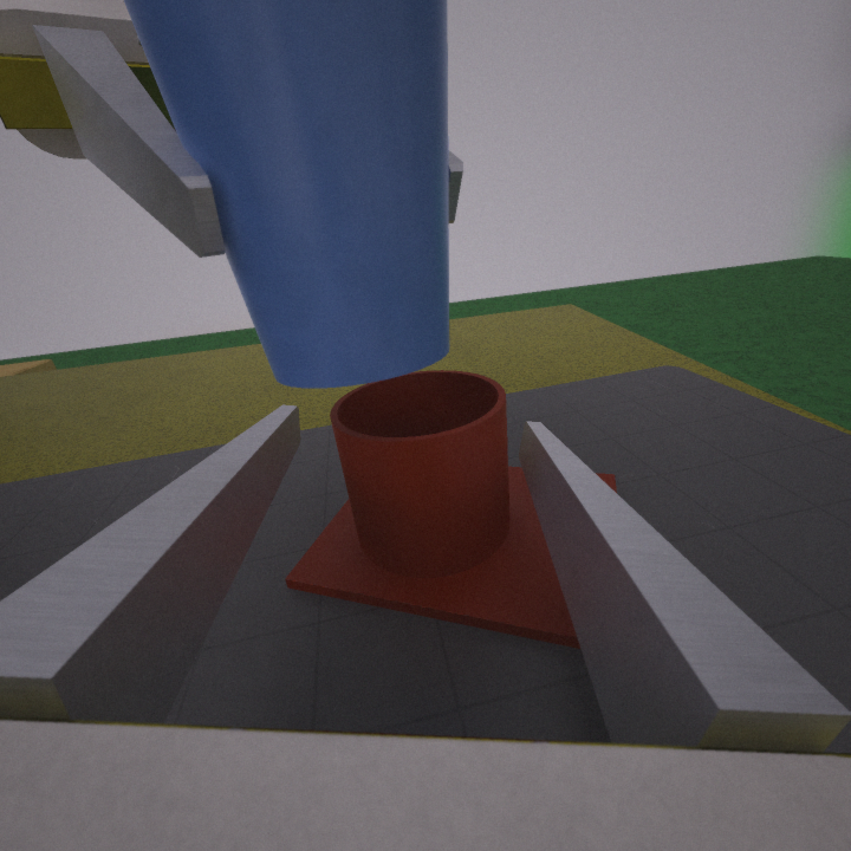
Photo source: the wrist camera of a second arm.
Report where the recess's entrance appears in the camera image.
(417, 399)
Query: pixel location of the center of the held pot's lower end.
(363, 358)
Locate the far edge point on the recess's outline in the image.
(410, 374)
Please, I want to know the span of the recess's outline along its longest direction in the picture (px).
162
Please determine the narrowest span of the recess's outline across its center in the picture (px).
62
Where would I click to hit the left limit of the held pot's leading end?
(277, 372)
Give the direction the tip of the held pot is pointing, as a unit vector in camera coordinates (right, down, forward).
[0.13, 0.91, 0.40]
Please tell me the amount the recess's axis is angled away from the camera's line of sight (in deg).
68
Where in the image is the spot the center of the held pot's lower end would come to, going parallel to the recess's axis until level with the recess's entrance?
(374, 415)
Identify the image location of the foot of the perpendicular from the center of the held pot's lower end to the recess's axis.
(410, 345)
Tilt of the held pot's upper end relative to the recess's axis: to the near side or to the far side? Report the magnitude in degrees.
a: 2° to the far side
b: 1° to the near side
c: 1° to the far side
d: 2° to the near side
a
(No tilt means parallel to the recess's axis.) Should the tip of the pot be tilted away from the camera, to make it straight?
Yes
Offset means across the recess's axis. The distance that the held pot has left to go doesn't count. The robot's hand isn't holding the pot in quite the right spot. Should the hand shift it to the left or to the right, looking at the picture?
It should shift it to the right.
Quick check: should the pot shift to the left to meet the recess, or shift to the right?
It should shift to the right.
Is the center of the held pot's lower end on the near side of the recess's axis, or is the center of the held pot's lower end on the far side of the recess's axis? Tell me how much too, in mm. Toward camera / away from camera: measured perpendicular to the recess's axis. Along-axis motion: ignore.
8 mm to the near side
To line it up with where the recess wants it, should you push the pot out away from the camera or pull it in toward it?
Push out
